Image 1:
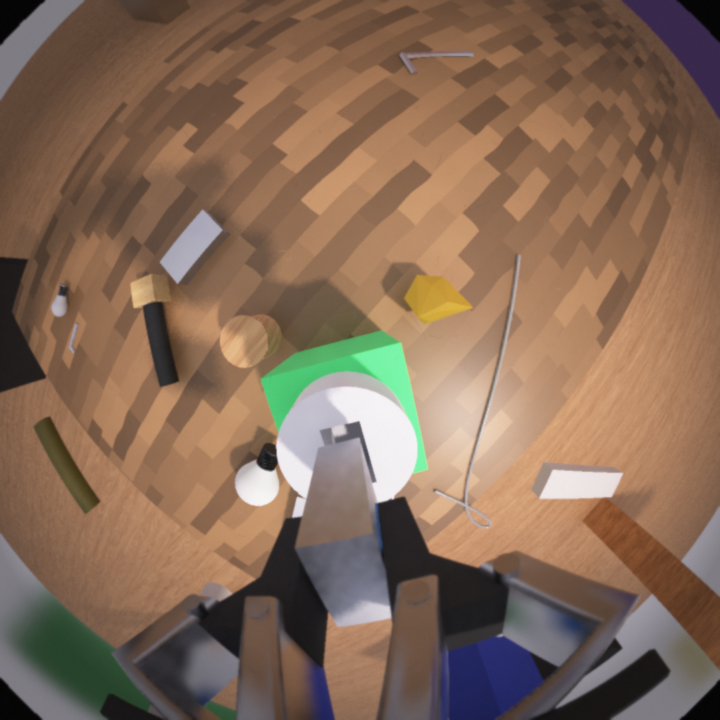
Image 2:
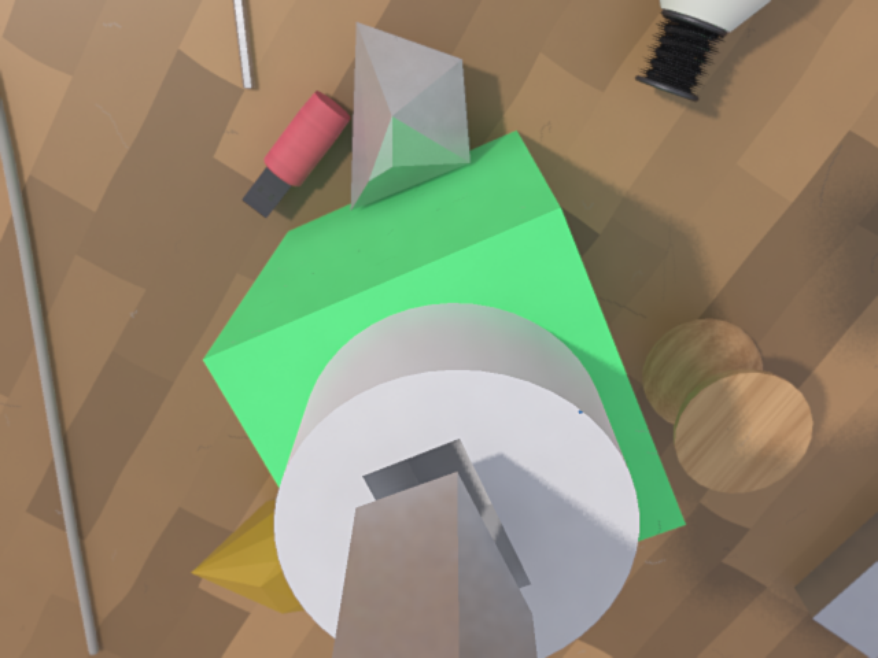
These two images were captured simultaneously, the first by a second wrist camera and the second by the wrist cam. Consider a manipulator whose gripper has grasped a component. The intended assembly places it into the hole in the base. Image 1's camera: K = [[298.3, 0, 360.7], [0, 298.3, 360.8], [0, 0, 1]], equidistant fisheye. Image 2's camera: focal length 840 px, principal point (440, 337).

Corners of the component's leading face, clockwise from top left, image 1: (318, 447), (359, 437), (377, 501), (339, 510)
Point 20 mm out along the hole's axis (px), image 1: (348, 484)
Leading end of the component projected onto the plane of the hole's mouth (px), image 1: (349, 462)
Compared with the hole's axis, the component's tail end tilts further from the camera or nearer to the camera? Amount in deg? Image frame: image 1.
Nearer, 5°
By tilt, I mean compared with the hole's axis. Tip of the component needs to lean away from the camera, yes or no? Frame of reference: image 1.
No
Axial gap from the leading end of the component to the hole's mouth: 1.1 cm
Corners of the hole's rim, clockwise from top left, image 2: (362, 476), (459, 438), (531, 584), (439, 616)
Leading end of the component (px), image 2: (447, 562)
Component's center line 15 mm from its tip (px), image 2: (446, 644)
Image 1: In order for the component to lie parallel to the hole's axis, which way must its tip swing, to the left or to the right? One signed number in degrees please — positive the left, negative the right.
-1
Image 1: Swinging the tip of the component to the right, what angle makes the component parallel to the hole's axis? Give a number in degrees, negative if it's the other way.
+1
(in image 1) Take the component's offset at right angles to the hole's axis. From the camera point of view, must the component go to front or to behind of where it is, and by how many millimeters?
To front, 2 mm
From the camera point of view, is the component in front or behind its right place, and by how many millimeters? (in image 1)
Behind, 2 mm
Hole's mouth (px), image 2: (449, 531)
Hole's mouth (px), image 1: (349, 457)
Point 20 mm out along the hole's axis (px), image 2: (450, 618)
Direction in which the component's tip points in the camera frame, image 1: [-0.05, -0.08, 1.00]
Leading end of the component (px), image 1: (349, 476)
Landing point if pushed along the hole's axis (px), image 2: (446, 519)
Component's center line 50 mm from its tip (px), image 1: (352, 569)
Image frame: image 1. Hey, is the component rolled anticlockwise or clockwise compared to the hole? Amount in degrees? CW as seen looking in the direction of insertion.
0°
